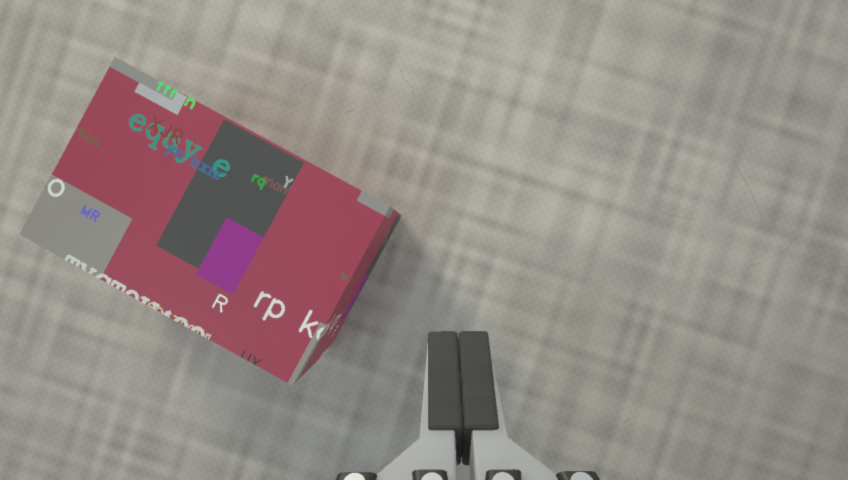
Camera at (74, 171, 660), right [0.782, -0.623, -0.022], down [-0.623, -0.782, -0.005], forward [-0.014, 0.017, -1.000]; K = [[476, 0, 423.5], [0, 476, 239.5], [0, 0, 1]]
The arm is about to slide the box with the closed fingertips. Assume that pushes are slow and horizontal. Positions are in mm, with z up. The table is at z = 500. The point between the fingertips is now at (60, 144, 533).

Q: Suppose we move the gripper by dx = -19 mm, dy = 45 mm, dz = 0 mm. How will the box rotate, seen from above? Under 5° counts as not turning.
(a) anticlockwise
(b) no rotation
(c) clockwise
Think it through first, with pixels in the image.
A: The push goes from (457, 352) to (298, 263).
In the image, it goes mostly left.
The center of mass is at (238, 223). Projected to the push's height, it's at (220, 222).
The push's line passes through the center of mass.
Pushing left, through the center of mass, slides it with almost no turn.
Answer: b
